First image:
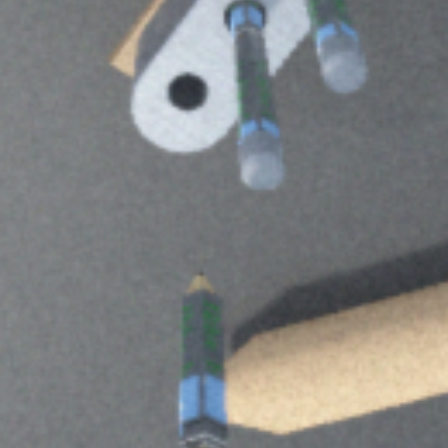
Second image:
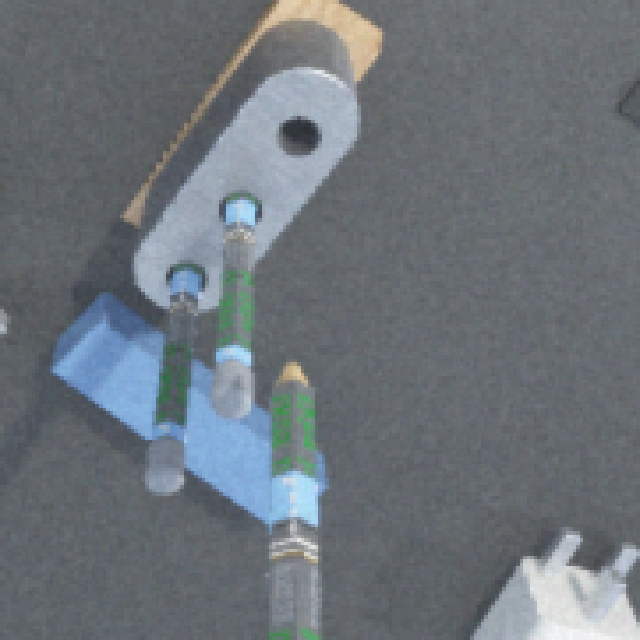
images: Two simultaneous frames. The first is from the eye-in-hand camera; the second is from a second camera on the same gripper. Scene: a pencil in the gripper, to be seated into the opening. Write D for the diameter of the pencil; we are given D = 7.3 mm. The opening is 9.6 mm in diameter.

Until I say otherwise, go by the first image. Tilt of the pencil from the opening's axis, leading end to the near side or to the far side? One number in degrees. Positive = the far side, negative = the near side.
0

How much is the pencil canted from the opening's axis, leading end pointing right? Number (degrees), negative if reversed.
0

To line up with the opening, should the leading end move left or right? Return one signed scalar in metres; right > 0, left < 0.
-0.0023

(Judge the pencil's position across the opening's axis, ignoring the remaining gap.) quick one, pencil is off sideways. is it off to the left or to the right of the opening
to the right

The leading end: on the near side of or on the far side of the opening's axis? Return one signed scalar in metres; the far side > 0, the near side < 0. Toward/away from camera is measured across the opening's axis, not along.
-0.0029

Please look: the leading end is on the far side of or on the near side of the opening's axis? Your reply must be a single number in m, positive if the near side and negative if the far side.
0.0029
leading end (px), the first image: [200, 272]
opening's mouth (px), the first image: [187, 92]
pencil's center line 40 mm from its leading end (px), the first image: [203, 435]
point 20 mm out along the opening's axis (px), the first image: [187, 133]
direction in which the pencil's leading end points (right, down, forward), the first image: [0.03, -0.48, 0.88]
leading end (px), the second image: [291, 359]
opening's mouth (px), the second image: [298, 137]
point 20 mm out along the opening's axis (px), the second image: [300, 180]
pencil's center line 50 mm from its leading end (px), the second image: [293, 592]
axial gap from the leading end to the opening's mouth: 0.0755 m
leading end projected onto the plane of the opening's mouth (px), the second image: [287, 149]
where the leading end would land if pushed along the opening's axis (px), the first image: [198, 80]

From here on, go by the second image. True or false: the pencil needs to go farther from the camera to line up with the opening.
False

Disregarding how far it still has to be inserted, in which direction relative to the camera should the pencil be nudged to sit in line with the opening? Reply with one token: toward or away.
toward
